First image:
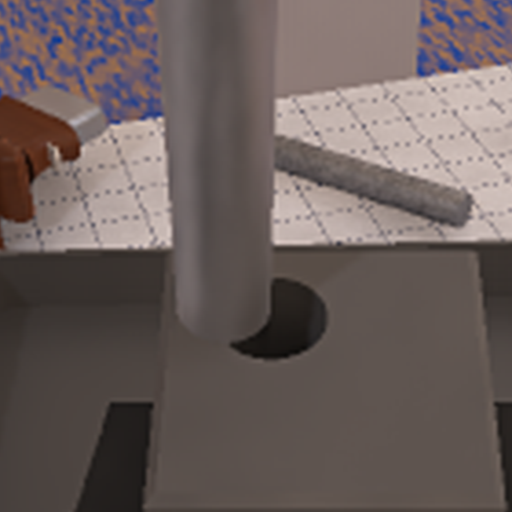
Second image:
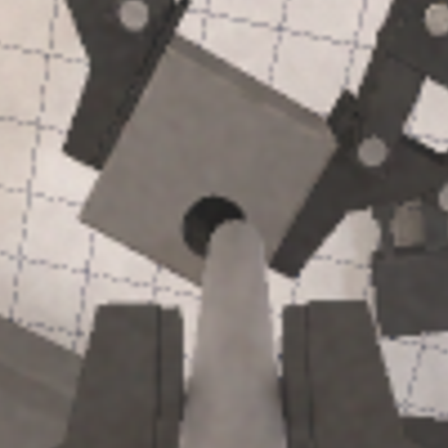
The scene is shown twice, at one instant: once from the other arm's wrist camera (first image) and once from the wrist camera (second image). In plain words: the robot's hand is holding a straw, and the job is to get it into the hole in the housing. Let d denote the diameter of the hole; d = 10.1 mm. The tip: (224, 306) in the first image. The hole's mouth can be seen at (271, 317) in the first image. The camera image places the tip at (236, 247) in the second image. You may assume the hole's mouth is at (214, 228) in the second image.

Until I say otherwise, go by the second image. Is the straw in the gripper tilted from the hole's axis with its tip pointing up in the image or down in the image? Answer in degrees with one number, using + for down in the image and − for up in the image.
4

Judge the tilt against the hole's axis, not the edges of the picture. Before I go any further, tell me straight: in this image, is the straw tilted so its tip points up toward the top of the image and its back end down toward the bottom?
No

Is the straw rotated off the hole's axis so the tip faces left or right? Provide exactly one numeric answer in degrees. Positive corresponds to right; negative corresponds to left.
1

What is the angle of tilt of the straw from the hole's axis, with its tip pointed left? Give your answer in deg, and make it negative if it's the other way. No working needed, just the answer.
-1

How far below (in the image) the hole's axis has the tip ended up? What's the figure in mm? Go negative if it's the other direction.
2.9

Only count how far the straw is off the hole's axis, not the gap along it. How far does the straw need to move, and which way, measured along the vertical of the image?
2.9 mm toward the top
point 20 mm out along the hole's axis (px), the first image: (265, 133)
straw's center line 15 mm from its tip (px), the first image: (220, 180)
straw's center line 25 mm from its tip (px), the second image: (235, 272)
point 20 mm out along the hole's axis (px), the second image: (213, 255)
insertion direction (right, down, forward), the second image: [0.02, -0.33, 0.94]
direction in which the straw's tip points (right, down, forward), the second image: [0.03, -0.27, 0.96]
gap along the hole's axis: 0.4 mm
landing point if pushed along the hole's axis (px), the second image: (236, 247)
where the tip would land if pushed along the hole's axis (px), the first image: (224, 310)

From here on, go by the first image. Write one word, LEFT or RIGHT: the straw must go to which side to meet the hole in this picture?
RIGHT
